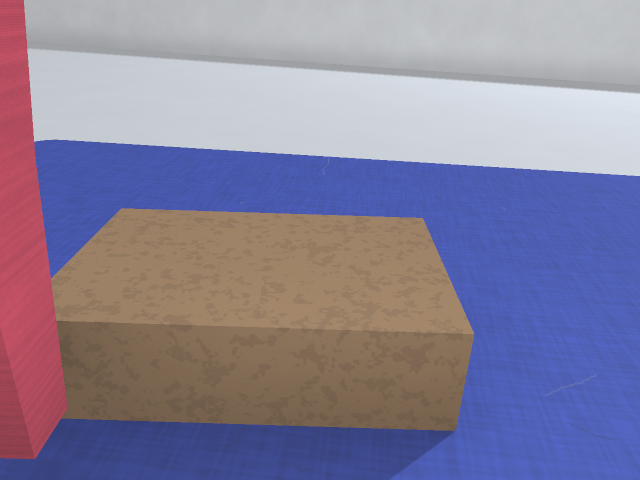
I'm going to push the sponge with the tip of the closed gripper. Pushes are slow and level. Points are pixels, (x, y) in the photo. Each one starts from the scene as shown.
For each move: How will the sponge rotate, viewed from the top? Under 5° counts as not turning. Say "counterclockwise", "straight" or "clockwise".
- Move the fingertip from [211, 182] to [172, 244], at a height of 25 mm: counterclockwise
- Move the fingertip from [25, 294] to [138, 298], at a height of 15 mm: straight
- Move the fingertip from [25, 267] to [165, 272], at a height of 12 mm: clockwise
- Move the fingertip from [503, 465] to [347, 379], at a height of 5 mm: counterclockwise
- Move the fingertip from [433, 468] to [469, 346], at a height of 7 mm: counterclockwise
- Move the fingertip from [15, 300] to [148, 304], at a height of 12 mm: straight
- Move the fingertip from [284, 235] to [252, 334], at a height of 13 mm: straight
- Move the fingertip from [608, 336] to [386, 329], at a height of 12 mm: straight
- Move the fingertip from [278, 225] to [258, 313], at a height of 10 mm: straight
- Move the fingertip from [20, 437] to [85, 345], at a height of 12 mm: clockwise
